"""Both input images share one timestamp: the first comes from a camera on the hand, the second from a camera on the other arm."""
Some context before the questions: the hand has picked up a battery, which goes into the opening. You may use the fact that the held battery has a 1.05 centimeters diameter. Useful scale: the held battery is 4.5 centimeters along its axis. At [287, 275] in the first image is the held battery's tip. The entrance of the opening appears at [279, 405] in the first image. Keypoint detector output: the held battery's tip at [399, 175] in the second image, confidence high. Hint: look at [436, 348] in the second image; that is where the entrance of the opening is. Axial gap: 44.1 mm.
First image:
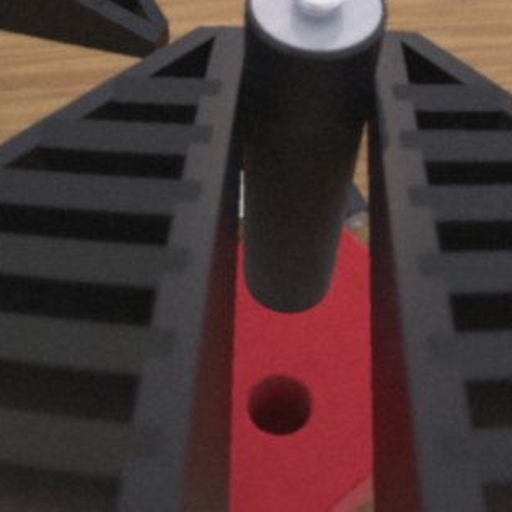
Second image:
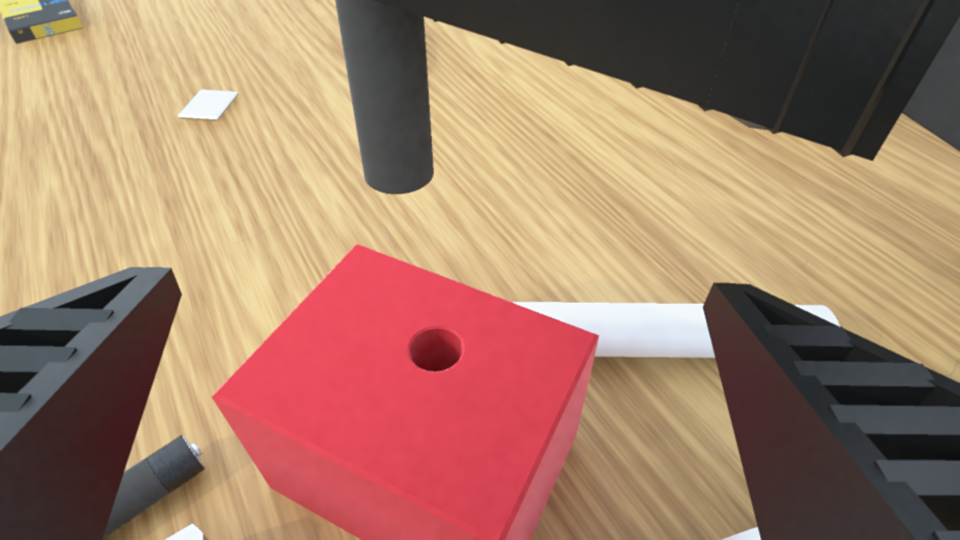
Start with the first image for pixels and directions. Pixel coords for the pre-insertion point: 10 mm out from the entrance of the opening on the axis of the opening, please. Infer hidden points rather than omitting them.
[278, 386]
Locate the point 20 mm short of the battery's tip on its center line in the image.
[297, 184]
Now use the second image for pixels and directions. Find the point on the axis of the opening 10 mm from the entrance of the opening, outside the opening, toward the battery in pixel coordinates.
[432, 317]
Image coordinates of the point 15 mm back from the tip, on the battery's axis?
[388, 82]
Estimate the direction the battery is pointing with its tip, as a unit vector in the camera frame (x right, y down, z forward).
[-0.01, 0.72, 0.70]
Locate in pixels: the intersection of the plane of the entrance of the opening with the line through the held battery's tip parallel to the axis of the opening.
[422, 347]
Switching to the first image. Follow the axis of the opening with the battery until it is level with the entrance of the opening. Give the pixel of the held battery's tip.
[285, 391]
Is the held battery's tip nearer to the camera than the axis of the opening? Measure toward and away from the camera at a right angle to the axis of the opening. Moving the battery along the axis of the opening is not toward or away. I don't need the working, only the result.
no
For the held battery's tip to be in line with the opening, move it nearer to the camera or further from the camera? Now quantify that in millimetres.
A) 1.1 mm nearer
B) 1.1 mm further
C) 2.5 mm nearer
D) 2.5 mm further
C
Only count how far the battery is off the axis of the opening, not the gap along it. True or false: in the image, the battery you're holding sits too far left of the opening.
False
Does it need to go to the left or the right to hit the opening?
left
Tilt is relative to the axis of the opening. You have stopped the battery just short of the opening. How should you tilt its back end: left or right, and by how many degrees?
Left, 2°
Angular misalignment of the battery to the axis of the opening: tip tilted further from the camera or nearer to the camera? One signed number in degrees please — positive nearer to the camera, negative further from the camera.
-1
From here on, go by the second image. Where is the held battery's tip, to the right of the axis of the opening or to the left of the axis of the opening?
left
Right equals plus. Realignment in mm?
2.7 mm
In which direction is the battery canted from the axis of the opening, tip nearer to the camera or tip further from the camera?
nearer
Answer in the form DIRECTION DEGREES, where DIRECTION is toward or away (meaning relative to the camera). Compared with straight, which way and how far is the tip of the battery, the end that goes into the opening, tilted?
toward 2
